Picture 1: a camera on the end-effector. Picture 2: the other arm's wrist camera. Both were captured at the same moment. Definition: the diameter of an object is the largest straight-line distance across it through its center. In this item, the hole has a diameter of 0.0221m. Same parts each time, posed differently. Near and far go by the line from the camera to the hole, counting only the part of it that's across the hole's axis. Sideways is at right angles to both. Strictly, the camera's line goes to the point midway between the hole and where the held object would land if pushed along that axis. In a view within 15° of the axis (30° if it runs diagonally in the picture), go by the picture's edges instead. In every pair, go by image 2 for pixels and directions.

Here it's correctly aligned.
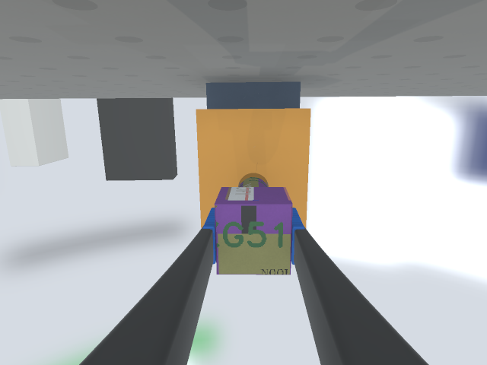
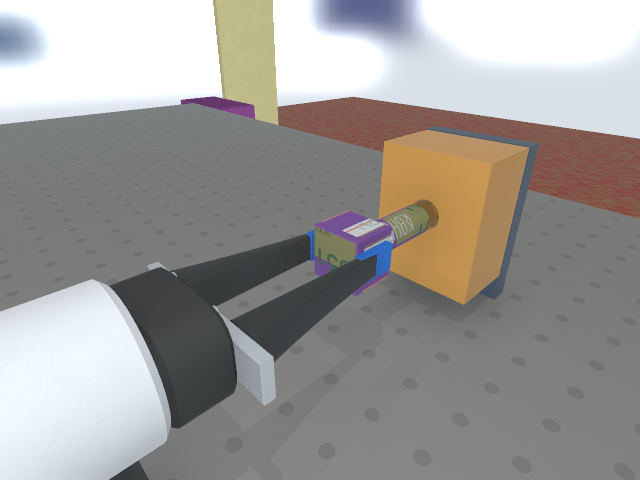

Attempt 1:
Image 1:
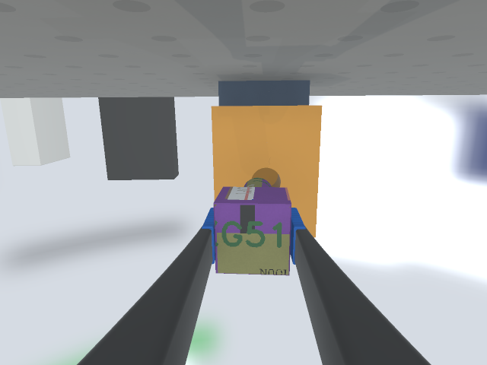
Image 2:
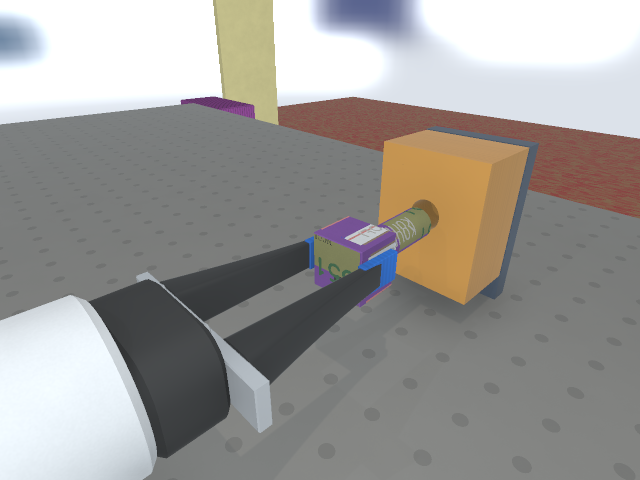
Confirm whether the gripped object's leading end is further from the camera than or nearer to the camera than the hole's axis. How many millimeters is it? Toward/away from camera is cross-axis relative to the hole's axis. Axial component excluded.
6.4 mm nearer
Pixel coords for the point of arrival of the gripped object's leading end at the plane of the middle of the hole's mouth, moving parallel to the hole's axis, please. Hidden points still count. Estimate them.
[433, 214]
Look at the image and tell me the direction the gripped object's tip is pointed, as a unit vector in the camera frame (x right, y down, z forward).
[0.69, -0.34, 0.64]
